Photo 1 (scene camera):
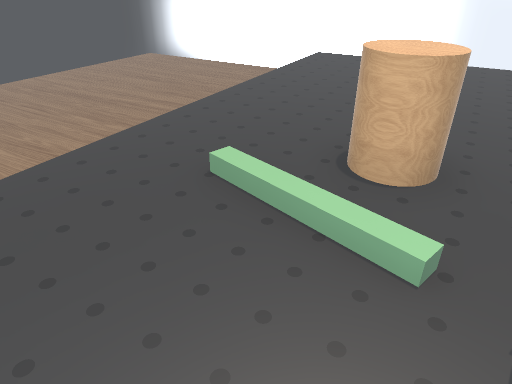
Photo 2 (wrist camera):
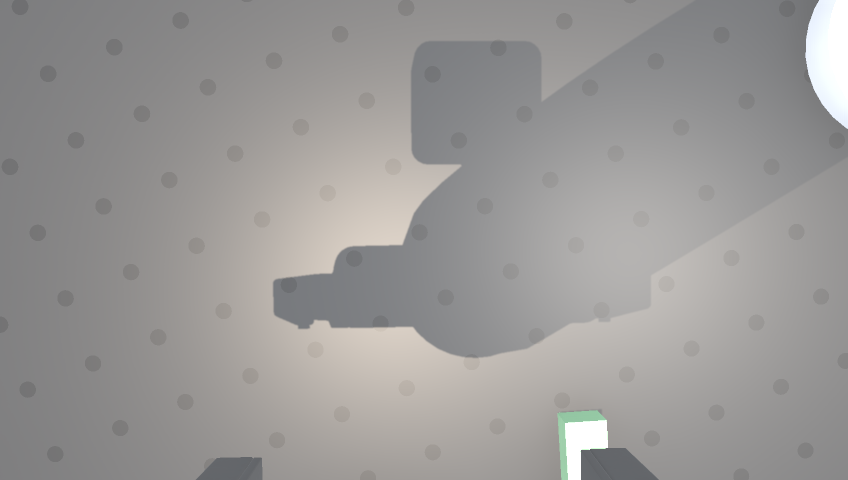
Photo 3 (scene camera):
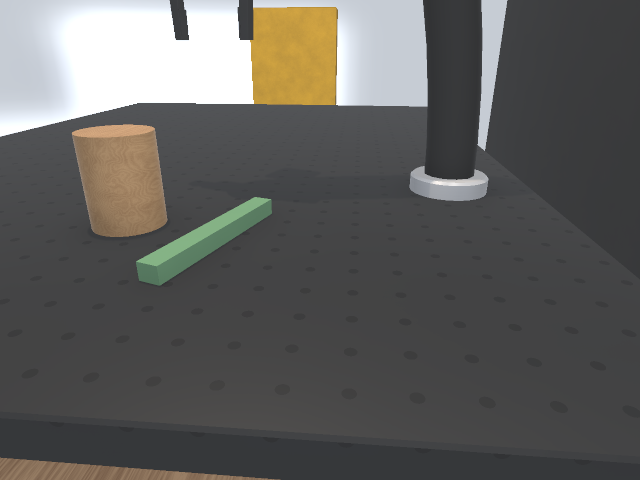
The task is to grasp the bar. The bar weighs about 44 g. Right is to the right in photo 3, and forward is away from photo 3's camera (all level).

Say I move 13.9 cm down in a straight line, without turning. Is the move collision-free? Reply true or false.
true
